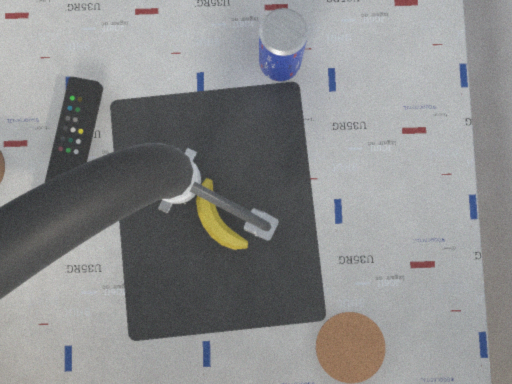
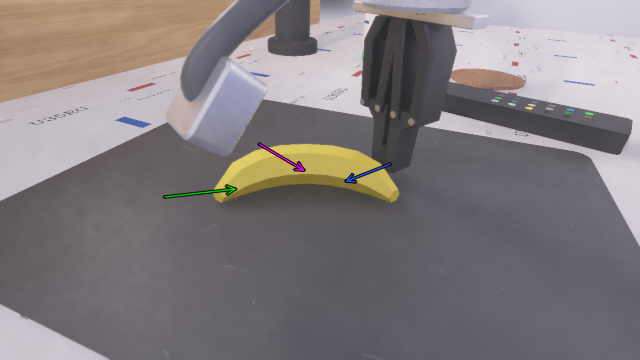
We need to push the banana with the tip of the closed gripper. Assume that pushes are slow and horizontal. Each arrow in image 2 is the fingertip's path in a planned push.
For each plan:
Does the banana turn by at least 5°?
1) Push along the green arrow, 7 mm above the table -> No.
